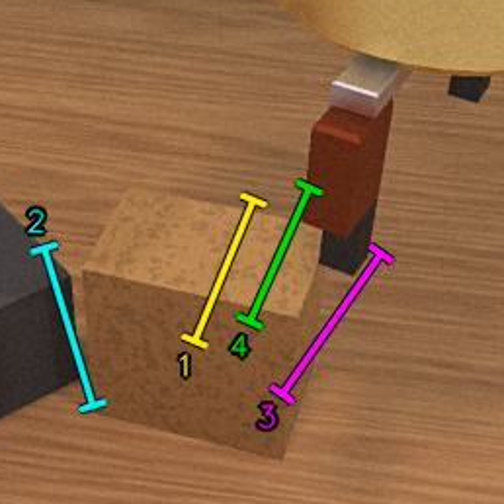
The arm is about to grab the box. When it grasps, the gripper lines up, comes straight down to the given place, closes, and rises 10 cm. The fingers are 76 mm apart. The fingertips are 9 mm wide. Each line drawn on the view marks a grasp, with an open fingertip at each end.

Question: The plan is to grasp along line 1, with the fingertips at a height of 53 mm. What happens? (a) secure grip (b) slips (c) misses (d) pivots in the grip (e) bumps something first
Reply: a
